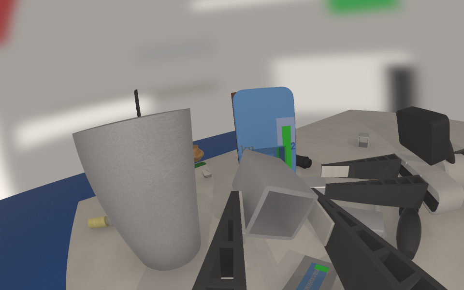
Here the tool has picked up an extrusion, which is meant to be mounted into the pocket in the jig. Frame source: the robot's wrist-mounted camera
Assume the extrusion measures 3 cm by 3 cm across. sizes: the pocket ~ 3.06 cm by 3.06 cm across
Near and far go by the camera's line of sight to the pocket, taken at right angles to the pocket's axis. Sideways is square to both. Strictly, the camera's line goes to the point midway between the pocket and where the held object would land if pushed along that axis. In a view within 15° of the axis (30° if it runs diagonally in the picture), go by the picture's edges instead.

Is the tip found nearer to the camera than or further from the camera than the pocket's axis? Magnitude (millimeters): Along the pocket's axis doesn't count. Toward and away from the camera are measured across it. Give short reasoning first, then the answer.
Tip at (257, 173), pocket at (266, 167)
Gap along the axis ≈ 12.7 mm
Pushed straight in, it lands at (255, 166)
Its miss has a component of 5.8 px nearer to the camera
Scale that way ≈ 1.15 px/mm
Offset = 5.8 / 1.15 = 5.0 mm
Final answer: nearer, 5.0 mm
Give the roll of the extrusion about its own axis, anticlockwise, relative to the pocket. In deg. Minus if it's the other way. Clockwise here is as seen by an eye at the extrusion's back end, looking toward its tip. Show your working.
Across its tip, its midline runs from (250, 190) to (264, 154)
Matched to the pocket, that would run from (258, 190) to (255, 153)
So it's rolled about 24° clockwise
Final answer: -24
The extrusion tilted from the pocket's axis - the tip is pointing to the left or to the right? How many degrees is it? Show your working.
Tip at (257, 173)
50 mm back along its center line: (281, 216)
If it were straight, that would be at (270, 214)
The difference has a component of 9.4 px to the right
At about 2.12 px/mm, that's 9.4 / 2.12 = 4.4 mm
Its back end leans asin(4.4 / 50) = 5° that way, so its tip points to the left
Final answer: left, 5 deg
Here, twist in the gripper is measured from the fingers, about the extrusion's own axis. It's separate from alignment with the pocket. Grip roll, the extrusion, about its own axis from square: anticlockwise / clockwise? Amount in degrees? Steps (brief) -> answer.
Across its tip, its midline runs from (250, 190) to (264, 154)
Square in the fingers, that would run from (256, 190) to (258, 153)
So it's rolled about 18° clockwise
Final answer: clockwise, 18 deg
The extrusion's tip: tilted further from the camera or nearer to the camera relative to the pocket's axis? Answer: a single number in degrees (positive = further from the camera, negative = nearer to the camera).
-4
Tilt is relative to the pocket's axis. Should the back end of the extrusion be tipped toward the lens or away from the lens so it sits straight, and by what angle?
Toward the lens, 4°
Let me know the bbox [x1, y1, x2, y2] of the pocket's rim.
[246, 147, 285, 186]
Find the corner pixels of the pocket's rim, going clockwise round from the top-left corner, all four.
(246, 151), (284, 147), (285, 182), (249, 186)
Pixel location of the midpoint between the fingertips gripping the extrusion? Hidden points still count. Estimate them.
(273, 200)
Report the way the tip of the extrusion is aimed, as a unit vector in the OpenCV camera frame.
[-0.11, -0.28, 0.95]
